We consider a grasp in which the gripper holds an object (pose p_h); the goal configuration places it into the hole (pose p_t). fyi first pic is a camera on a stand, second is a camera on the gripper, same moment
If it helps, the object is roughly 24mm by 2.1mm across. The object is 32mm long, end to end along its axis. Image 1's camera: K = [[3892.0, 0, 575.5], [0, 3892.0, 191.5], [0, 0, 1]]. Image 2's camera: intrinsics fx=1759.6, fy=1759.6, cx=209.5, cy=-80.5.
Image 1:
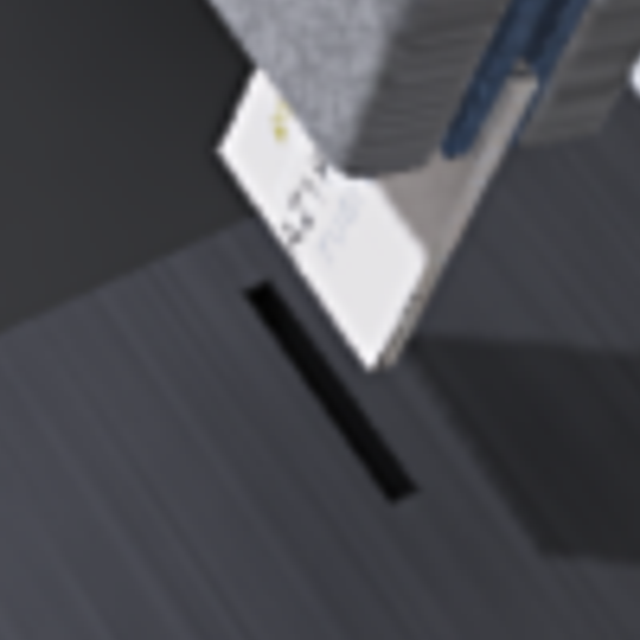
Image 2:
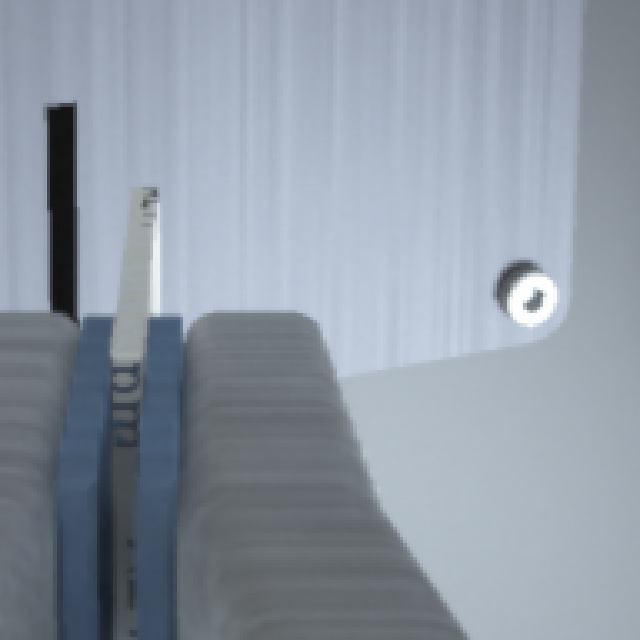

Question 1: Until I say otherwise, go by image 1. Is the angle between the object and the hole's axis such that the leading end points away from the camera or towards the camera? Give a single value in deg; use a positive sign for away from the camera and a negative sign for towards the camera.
-9
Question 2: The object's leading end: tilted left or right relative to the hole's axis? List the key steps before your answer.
Leading end at [304, 258]
10 mm back along its center line: [346, 171]
If it were straight, that would be at [304, 182]
The difference has a component of 42.1 px right
At about 12.93 px/mm, that's 42.1 / 12.93 = 3.3 mm
Its rear end leans asin(3.3 / 10) = 19° that way, so its leading end points left
So: Left
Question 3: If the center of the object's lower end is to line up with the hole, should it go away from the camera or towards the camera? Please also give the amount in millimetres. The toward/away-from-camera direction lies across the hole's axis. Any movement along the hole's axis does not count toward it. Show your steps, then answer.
Image 1: leading end at [304, 258], hole at [329, 390]
Image 2: leading end at [146, 328], hole at [62, 235]
Let g be the gap along the axis, d the offset away from image 1's camera, and s the offset to the right in image 1
s ≈ -2.0 mm
In image 1 it looks 10.4 mm out along the axis: 0.56 g + 0.83 d = 10.4
In image 2 it looks 0.6 mm across the axis (right is positive): -0.9 d - 0.43 s = 0.6
Solving: g = 18.1 mm, d = 0.3 mm
So: Towards, 0.3 mm
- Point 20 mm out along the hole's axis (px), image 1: [329, 248]
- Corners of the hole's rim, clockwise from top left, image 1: [240, 292], [269, 278], [420, 491], [390, 506]
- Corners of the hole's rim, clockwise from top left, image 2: [45, 105], [75, 102], [79, 360], [50, 365]
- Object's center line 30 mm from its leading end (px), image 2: [130, 518]
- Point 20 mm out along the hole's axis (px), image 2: [134, 325]
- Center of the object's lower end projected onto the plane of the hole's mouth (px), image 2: [80, 246]
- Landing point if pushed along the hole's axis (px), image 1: [304, 387]
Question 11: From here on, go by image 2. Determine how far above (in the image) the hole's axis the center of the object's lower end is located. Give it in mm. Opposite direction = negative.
-1.3
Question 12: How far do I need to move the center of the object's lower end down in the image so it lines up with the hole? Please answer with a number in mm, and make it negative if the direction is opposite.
-1.3
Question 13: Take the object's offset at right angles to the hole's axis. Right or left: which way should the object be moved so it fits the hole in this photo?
left
